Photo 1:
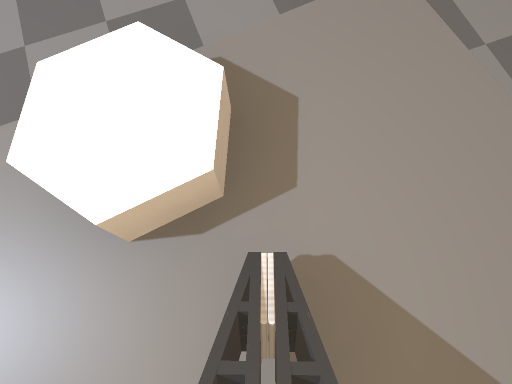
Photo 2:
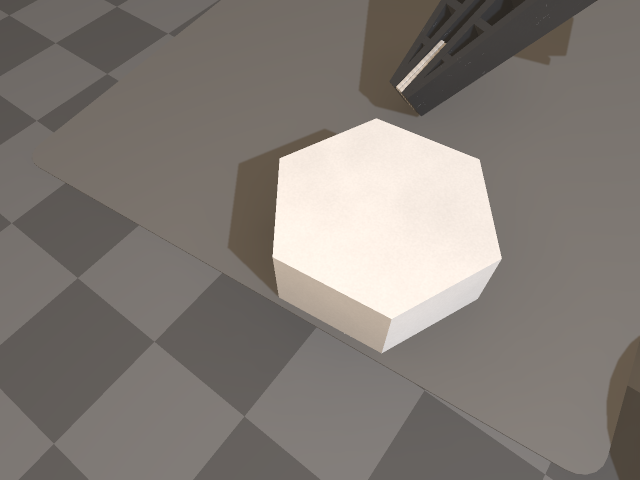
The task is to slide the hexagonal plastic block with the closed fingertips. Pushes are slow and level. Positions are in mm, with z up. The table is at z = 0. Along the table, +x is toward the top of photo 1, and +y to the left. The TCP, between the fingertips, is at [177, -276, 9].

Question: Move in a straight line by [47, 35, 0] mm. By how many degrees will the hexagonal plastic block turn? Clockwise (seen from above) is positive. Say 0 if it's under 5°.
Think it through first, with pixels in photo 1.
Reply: The push goes from [267, 271] to [175, 145].
In photo 1, it goes mostly up.
The center of mass is at [133, 131]. Projected to the push's height, it's at [137, 136].
The push's line passes right of the center of mass.
Pushing up, right of the center of mass, turns it counterclockwise.
Answer: -12

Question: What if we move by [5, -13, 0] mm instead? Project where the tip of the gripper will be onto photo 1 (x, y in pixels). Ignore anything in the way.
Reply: [307, 257]
